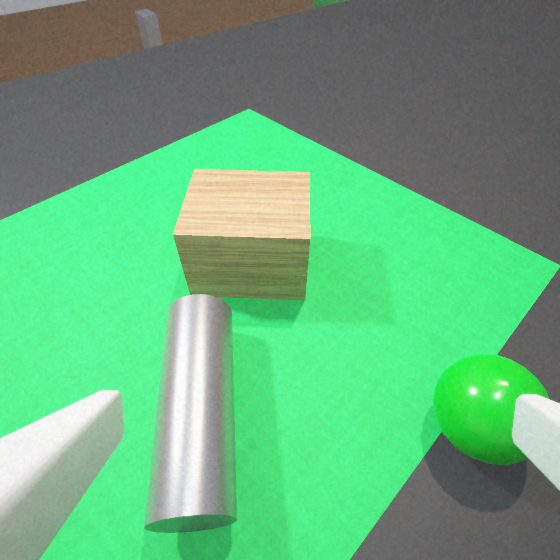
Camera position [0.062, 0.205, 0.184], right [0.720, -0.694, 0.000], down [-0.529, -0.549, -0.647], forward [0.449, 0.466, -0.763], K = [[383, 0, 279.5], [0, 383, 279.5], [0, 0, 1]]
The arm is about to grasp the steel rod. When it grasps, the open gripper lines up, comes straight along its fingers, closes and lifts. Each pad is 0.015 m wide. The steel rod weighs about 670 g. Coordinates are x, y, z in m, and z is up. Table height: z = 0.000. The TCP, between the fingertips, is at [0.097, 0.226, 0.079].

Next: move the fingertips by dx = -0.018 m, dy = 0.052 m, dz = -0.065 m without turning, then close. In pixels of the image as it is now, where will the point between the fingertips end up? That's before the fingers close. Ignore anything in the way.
[194, 416]

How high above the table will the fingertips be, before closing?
0.014 m

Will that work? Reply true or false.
true

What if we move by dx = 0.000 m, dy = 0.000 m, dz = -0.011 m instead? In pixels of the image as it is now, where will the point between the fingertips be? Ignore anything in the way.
[315, 430]

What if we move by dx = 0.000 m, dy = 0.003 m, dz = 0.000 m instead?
[309, 407]

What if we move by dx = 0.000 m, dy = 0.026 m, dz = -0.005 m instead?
[255, 363]

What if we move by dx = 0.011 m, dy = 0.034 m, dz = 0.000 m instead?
[266, 319]

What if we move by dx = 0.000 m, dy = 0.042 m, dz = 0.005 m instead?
[220, 314]

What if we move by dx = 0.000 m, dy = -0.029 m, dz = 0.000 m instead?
[407, 502]

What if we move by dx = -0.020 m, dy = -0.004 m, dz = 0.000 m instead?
[273, 481]

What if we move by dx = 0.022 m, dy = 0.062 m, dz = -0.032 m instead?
[241, 309]
